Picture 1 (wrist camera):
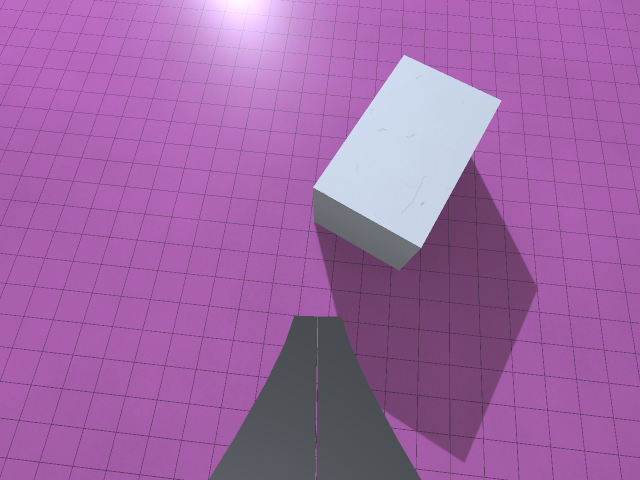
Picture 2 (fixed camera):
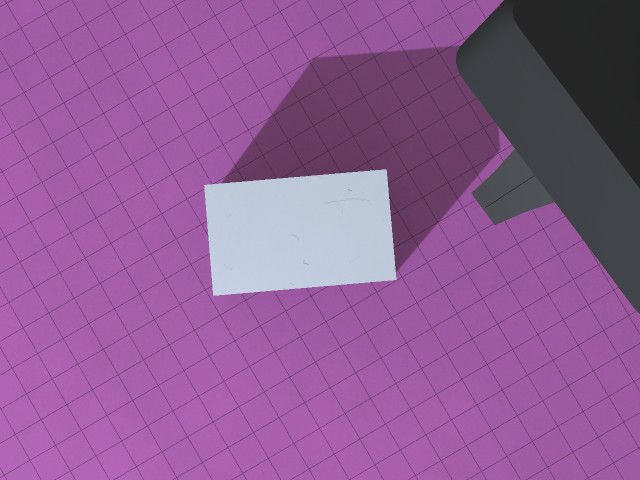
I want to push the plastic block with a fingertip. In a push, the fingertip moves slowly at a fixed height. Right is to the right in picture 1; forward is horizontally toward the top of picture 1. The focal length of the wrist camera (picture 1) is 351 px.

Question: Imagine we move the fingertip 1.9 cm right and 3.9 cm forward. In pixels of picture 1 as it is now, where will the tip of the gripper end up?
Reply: (382, 201)

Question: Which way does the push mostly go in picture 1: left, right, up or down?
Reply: up

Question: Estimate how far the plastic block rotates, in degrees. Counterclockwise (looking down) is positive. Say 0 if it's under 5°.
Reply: 0

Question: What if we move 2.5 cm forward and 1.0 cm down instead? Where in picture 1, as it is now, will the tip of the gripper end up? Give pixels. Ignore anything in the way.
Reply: (317, 255)
